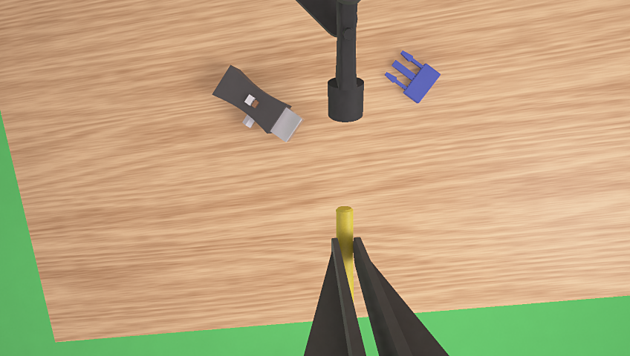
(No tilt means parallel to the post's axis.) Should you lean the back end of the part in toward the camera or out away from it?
away

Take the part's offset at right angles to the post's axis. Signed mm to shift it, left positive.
1 mm
